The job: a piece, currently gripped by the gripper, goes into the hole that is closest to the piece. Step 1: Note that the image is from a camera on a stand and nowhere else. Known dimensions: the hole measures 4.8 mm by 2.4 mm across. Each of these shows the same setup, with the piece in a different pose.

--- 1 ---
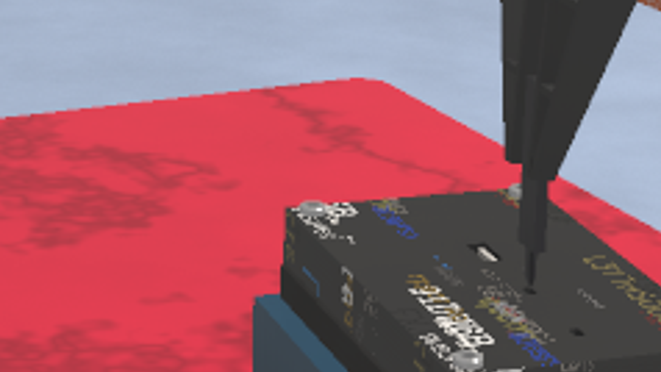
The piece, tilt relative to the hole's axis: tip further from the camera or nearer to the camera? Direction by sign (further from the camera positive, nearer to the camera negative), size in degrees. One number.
0
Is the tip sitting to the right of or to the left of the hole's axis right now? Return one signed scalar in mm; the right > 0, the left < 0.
0.0
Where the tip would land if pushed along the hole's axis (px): (529, 290)
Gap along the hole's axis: 1.7 mm

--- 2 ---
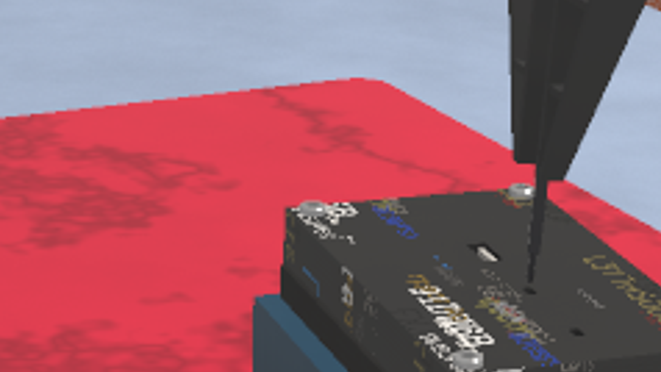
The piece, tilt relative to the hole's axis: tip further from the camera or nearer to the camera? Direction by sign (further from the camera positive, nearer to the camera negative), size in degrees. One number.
2
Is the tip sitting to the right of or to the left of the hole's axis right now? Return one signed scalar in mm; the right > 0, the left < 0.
0.0
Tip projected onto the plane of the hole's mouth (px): (529, 290)
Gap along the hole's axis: 2.1 mm
